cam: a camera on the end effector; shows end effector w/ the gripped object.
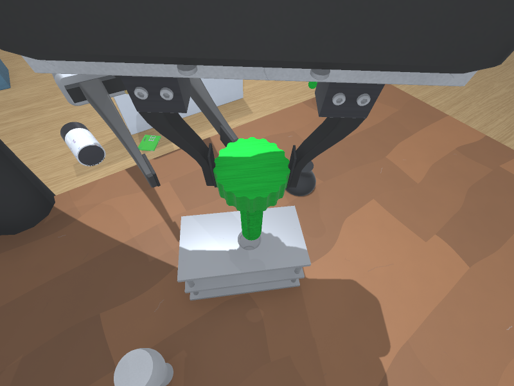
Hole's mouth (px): [249, 239]
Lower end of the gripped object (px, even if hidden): [251, 231]
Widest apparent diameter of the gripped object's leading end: 18 px
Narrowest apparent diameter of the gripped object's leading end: 17 px
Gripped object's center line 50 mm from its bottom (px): [251, 201]
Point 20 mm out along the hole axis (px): [249, 227]
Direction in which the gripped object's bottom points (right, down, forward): [-0.02, 0.51, 0.86]
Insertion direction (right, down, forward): [-0.03, 0.62, 0.79]
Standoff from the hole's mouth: 11.7 mm
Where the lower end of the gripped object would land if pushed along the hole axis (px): [251, 238]
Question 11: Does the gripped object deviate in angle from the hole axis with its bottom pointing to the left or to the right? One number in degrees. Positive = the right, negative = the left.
0.6
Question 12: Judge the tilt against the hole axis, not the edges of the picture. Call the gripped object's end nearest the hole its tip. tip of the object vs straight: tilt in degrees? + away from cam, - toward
+7.4°
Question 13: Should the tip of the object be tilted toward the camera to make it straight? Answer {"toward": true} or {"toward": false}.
{"toward": true}
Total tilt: 7.4°
